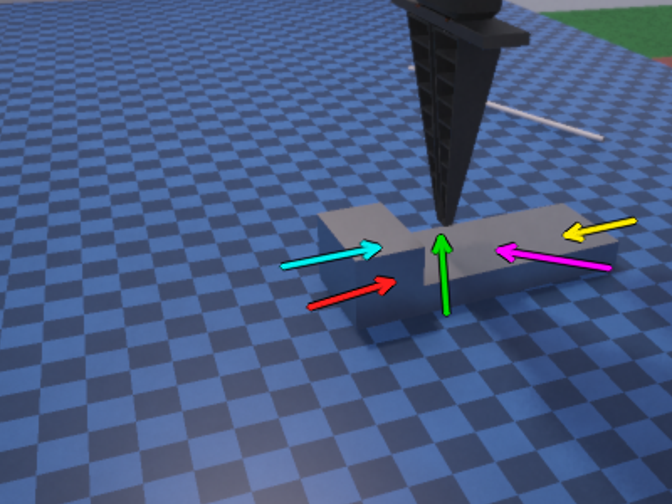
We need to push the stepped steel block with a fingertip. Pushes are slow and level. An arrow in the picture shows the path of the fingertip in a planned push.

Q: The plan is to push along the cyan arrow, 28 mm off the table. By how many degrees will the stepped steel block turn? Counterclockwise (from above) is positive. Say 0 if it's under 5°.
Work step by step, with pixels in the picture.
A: The push goes from (283, 266) to (378, 247).
In the picture, it goes mostly right.
The center of mass is at (449, 257). Projected to the push's height, it's at (450, 233).
The push's line passes through the center of mass.
Pushing right, through the center of mass, slides it with almost no turn.
Answer: 0
